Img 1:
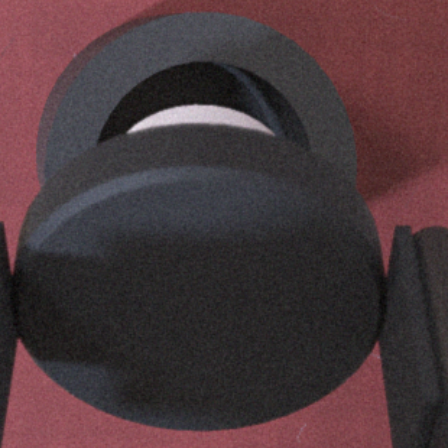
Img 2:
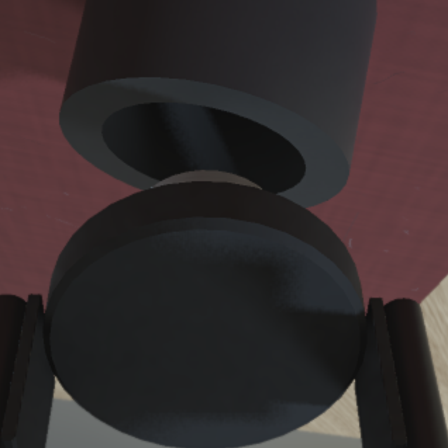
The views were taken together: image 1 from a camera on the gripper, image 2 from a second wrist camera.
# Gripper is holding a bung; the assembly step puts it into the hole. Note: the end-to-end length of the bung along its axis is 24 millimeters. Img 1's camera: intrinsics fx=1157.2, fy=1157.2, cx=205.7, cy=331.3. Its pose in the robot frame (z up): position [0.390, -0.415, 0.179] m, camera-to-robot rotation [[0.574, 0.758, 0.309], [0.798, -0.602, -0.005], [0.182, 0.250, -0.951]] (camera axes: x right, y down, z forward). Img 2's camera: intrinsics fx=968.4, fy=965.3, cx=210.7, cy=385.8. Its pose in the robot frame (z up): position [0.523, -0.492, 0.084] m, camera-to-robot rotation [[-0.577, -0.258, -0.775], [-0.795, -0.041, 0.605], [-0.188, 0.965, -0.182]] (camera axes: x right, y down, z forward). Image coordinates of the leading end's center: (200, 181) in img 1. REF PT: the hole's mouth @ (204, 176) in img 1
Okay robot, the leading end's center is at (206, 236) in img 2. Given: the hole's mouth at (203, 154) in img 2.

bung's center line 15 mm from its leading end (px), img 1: (199, 264)
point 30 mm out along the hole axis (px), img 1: (253, 210)
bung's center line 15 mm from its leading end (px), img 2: (205, 306)
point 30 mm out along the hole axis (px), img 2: (163, 350)
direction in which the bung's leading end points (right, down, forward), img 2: [0.00, -0.73, 0.68]
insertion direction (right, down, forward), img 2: [0.19, -0.97, 0.18]
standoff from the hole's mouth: 12.0 mm
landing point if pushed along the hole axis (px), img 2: (221, 160)
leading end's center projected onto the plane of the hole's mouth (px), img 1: (184, 169)

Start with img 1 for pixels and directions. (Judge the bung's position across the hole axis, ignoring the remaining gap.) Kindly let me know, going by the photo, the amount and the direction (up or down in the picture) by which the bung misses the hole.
Up, 1.0 mm

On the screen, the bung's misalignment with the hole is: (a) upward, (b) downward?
(a) upward

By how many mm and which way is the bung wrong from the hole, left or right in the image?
2.7 mm left

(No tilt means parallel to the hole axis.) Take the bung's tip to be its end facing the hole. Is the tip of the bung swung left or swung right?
It's swung right.

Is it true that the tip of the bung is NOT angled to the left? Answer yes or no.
yes

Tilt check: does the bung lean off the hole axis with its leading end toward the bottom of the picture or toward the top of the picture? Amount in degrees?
up, 32°

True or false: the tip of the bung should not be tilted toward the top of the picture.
True

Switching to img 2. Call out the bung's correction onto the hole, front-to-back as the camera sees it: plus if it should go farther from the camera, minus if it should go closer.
-0.7 mm

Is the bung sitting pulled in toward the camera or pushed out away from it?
Pushed out away from the camera, 0.7 mm.
